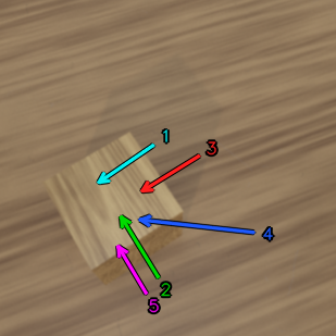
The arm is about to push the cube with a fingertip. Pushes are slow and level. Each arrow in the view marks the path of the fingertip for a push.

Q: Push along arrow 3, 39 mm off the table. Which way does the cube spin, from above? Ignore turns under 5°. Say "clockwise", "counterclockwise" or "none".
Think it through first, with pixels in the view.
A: The push goes from [198, 156] to [142, 190].
In the view, it goes mostly left.
The center of mass is at [117, 210]. Projected to the push's height, it's at [115, 206].
The push's line passes through the center of mass.
Pushing left, through the center of mass, slides it with almost no turn.
Answer: none
